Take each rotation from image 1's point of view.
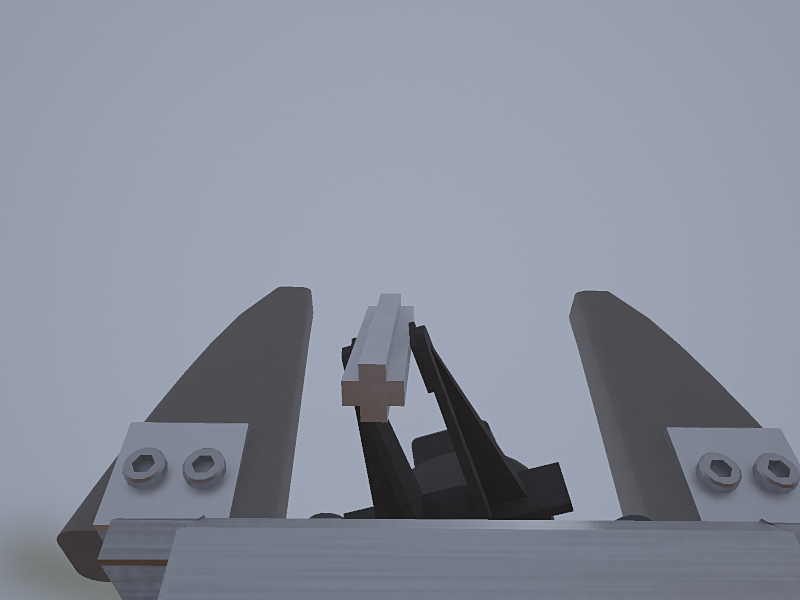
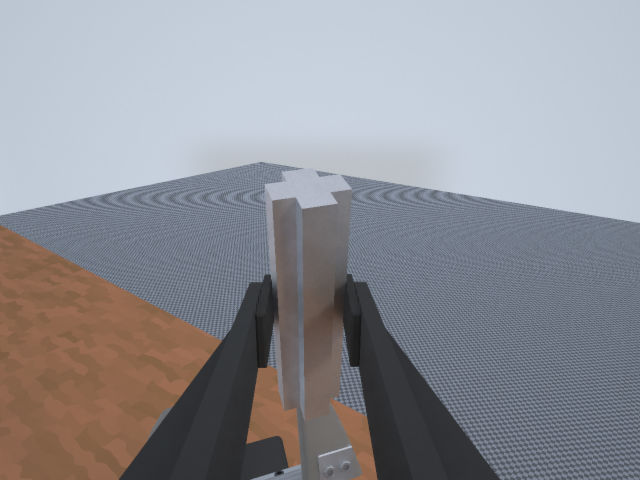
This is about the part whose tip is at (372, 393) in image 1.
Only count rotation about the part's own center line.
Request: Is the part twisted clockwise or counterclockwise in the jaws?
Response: Clockwise

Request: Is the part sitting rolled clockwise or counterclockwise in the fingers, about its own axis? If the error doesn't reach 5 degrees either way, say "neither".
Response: Clockwise

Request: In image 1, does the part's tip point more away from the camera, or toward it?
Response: Toward
